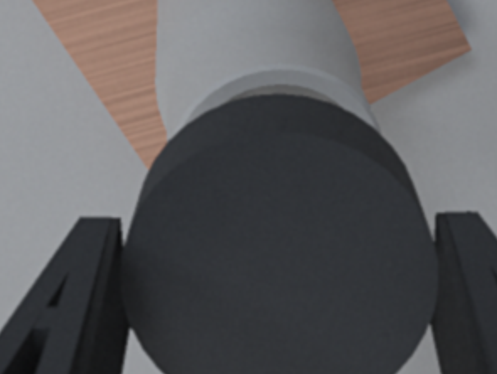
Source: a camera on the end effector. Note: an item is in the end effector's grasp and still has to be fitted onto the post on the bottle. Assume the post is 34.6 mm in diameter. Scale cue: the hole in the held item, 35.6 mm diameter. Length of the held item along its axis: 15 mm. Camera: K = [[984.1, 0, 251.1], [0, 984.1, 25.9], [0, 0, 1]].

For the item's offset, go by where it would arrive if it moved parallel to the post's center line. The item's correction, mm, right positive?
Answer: 1.8 mm
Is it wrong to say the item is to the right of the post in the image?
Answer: Yes
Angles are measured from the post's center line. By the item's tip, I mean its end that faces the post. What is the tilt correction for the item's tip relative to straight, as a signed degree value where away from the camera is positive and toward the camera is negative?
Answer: -6°
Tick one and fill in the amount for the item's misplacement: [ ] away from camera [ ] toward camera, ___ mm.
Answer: Toward camera, 2.6 mm
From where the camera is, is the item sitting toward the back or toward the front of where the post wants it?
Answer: front
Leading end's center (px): [277, 228]
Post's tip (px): [277, 167]
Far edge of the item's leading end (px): [303, 352]
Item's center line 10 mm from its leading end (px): [278, 263]
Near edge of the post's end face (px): [257, 72]
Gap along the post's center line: 21.8 mm
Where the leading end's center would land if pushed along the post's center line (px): [263, 155]
